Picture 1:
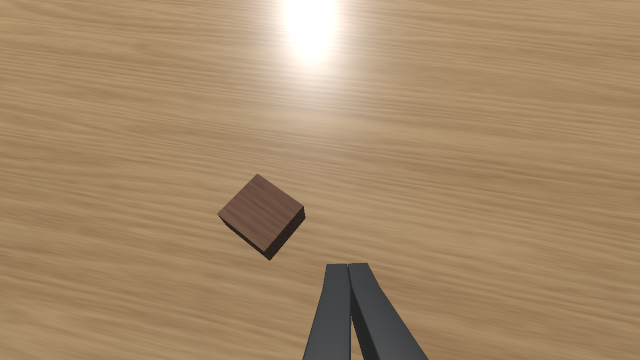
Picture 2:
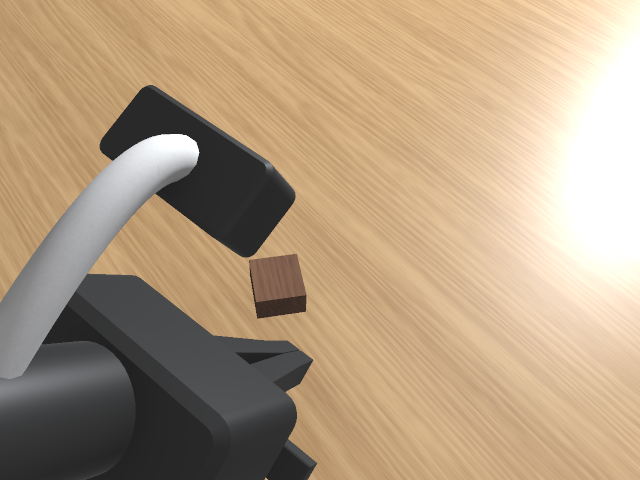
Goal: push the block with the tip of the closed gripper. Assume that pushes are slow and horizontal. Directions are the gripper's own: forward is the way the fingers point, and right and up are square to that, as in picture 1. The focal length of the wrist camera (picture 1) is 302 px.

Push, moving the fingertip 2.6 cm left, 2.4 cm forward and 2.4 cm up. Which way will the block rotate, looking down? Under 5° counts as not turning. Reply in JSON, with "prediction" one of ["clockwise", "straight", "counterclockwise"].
{"prediction": "counterclockwise"}
